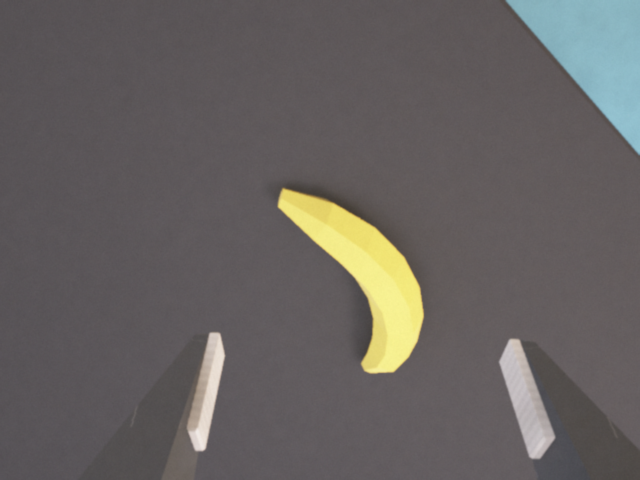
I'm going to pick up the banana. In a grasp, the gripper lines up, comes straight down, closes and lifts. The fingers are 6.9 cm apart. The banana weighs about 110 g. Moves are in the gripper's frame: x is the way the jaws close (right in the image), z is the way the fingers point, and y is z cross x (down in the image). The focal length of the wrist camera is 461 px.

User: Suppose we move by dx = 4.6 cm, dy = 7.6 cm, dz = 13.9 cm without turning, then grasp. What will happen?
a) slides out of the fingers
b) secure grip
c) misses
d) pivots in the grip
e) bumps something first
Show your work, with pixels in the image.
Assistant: Open fingertips: [360, 225] and [479, 227]
Their height above the table: 1.5 cm
Way in: a finger hits the banana at [354, 244].
Answer: e
